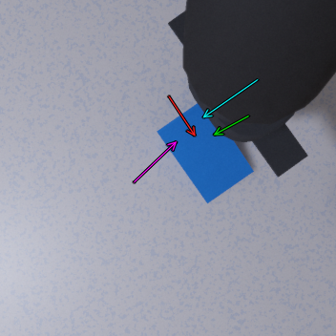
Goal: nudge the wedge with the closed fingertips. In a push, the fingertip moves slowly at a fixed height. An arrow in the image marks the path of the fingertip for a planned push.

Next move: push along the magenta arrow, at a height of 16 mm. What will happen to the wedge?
It slides, and turns clockwise by about 5° (seen from above).
